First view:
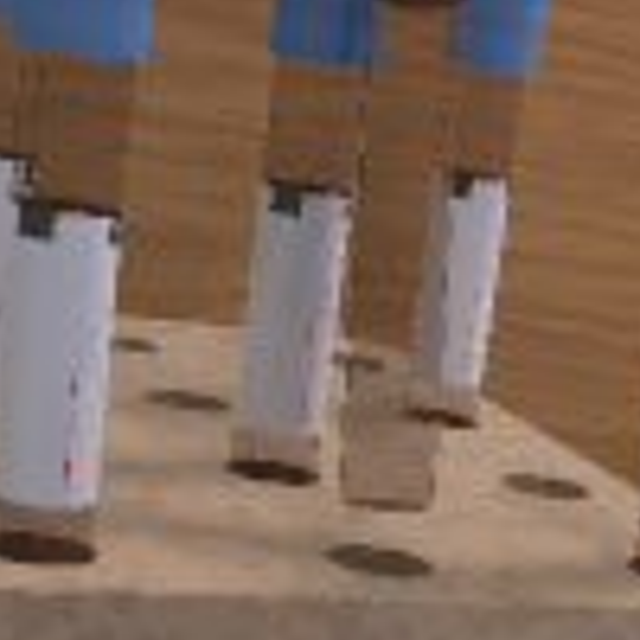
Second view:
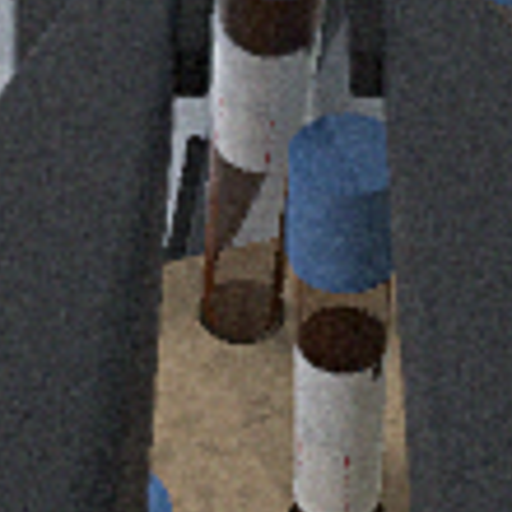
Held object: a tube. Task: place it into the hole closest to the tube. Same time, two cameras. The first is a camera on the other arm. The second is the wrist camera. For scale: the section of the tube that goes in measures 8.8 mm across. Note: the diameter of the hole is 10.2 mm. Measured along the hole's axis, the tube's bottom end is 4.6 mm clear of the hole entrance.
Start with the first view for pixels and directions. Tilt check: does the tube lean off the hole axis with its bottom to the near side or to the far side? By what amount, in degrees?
near side, 22°
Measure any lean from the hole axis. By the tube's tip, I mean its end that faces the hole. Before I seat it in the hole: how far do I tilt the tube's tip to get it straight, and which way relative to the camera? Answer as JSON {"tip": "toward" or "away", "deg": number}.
{"tip": "away", "deg": 22}
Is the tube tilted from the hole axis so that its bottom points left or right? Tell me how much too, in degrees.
right, 4°
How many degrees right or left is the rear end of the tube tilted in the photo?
4° left.
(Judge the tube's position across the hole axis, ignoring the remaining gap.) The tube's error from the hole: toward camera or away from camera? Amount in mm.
Away from camera, 3 mm.
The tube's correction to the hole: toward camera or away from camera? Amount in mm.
Toward camera, 3 mm.
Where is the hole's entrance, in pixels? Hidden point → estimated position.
(379, 561)
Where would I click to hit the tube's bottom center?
(385, 505)
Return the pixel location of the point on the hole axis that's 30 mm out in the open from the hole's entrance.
(425, 229)
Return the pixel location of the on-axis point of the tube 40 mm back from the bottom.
(412, 75)
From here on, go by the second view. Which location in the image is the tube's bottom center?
(241, 303)
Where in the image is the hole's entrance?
(242, 311)
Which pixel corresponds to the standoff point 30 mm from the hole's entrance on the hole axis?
(239, 119)
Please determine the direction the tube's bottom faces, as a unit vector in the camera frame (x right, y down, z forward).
[-0.05, 0.51, 0.86]
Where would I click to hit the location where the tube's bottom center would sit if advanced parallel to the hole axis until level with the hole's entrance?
(241, 330)
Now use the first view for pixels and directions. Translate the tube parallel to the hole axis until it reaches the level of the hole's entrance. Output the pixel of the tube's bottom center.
(379, 552)
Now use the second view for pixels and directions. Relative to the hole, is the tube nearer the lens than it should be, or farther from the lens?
Nearer
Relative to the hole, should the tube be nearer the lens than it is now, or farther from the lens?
Farther
